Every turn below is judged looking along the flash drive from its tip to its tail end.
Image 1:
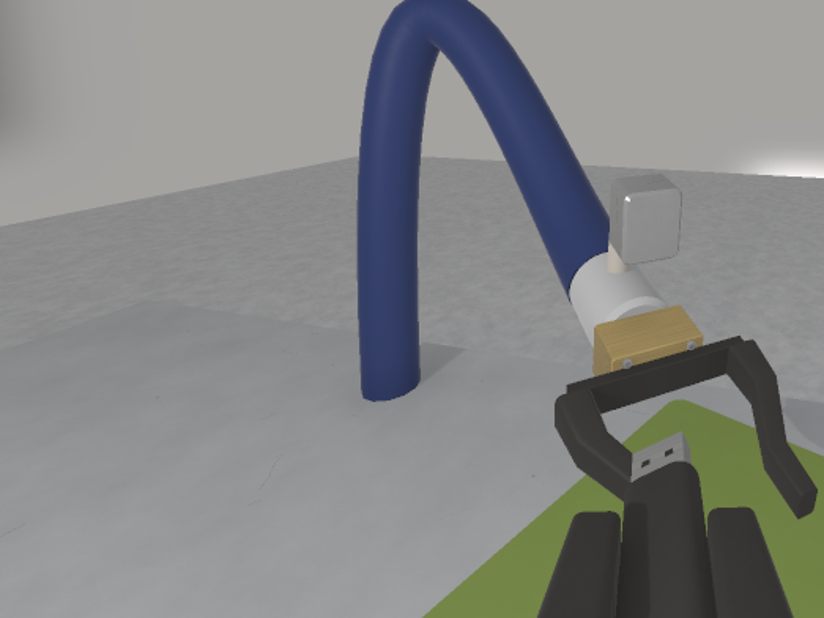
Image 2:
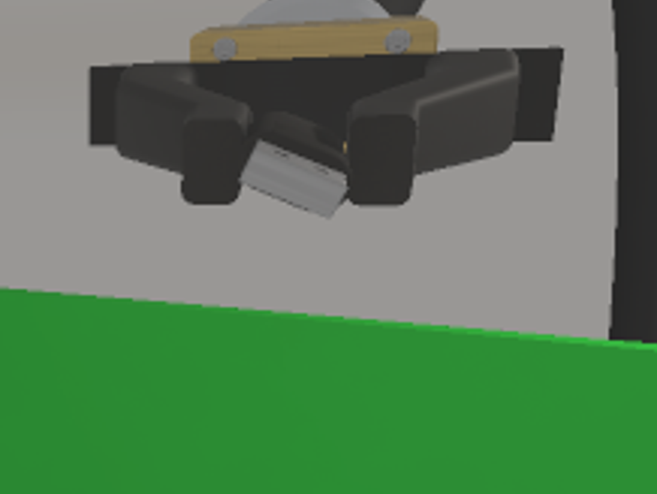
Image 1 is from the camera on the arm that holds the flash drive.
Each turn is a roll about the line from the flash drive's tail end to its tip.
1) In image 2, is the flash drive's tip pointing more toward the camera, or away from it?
toward
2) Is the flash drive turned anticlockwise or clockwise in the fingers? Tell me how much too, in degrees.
23.6° clockwise
